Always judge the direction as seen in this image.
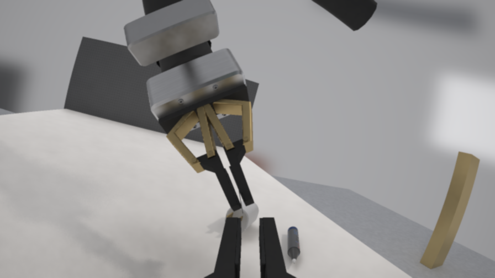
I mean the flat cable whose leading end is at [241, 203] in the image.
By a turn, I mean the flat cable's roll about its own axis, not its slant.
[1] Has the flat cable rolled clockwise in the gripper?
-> yes

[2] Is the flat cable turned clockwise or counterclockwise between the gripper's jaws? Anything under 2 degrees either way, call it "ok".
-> clockwise
